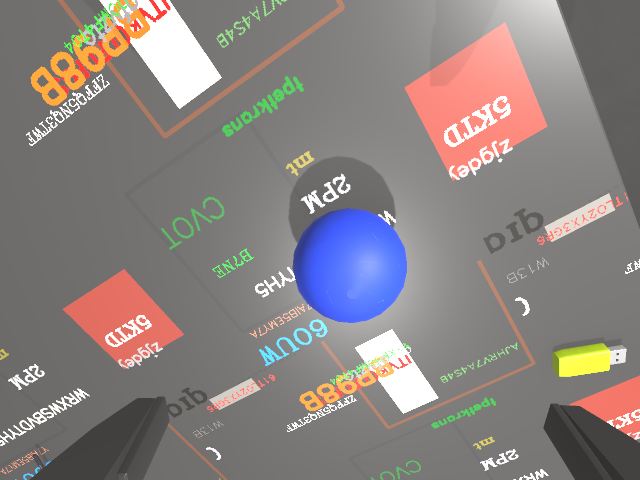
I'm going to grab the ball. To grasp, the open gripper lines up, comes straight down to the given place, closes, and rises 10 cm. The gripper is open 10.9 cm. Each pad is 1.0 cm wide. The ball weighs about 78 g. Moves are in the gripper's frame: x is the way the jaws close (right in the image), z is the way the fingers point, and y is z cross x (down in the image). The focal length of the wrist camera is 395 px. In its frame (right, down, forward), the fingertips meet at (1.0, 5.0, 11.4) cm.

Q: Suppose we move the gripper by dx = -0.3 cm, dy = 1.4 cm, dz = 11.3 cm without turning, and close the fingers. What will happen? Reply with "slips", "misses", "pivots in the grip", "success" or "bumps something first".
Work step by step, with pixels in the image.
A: Open fingertips: (238, 272) and (431, 275)
Their height above the table: 3.1 cm
Way in: clear.
The fingers overlap it by 3.2 cm from their tips.
Width at the pads: 6.3 cm
Once gripped, the pads press on it about 10° from head-on.
Weight: about 78 g
Center of mass: (349, 264), 0.6 cm horizontally from the middle of where it's gripped
The pads can hold that.
Answer: success
